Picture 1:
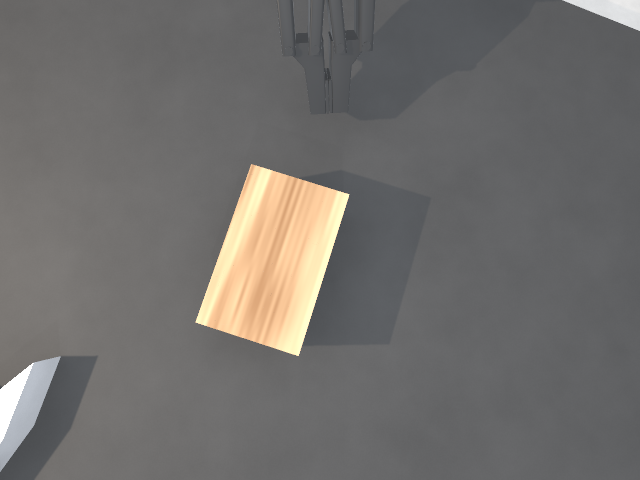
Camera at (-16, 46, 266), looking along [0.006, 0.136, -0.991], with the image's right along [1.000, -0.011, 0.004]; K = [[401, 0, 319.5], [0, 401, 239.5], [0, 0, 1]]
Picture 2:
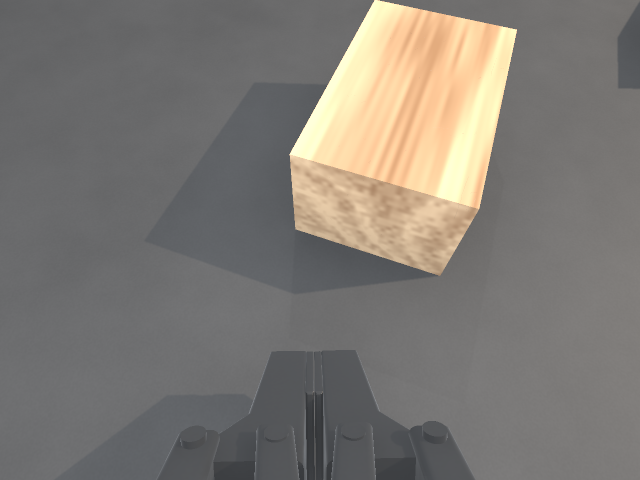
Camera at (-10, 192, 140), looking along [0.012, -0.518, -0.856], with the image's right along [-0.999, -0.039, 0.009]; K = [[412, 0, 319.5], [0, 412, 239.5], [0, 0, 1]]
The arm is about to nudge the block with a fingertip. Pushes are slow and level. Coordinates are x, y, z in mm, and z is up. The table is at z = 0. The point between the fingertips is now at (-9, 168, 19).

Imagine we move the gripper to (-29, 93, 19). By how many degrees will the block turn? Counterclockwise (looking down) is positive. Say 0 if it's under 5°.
0
